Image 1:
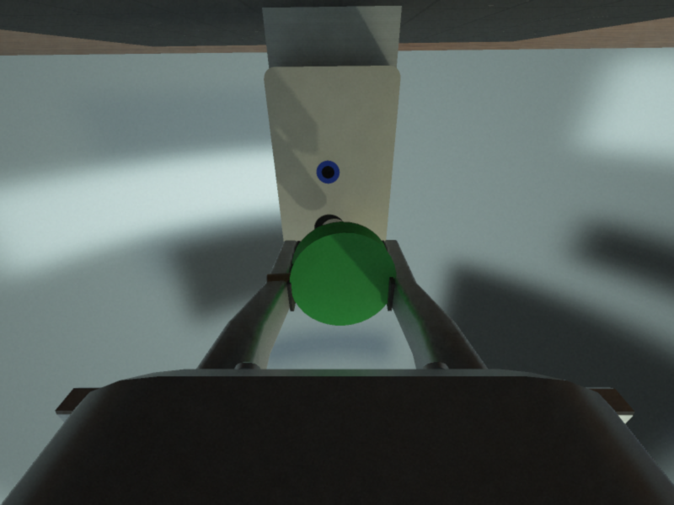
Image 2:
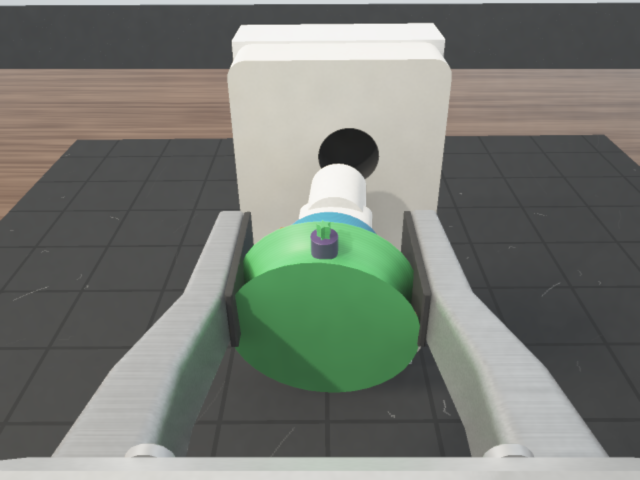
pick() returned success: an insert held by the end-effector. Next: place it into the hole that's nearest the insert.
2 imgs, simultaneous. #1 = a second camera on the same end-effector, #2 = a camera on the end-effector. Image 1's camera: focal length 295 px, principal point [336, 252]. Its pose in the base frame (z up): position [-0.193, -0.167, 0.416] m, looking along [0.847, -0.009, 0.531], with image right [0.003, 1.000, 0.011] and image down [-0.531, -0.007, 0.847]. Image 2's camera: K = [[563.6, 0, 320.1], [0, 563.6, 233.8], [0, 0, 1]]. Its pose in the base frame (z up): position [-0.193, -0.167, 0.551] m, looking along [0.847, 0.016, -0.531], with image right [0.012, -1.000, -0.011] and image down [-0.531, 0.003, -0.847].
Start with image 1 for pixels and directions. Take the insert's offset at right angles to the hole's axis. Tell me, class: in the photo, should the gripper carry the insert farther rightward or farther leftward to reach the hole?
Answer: It should carry it farther leftward.
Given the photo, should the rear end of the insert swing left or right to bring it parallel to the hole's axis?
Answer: Left
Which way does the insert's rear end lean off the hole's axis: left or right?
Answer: Right
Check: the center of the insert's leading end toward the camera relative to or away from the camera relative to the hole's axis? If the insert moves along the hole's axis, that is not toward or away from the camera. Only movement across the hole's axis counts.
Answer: Toward
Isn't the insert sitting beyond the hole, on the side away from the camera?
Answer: No
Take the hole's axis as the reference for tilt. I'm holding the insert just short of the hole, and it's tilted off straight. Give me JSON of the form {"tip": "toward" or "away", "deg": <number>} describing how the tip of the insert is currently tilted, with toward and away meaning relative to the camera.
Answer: {"tip": "away", "deg": 8}
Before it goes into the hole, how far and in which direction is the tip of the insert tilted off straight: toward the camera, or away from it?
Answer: 8° away from the camera
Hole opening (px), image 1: [329, 228]
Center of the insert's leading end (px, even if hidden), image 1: [334, 231]
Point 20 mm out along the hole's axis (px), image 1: [328, 248]
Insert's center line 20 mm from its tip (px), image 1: [337, 248]
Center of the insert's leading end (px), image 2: [339, 186]
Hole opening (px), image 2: [348, 156]
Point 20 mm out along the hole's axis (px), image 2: [351, 191]
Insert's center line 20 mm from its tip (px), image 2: [333, 236]
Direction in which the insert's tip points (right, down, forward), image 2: [0.09, -0.63, 0.77]
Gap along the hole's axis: 10 mm
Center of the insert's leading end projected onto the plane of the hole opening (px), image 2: [338, 168]
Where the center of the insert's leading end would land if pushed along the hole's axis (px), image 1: [334, 222]
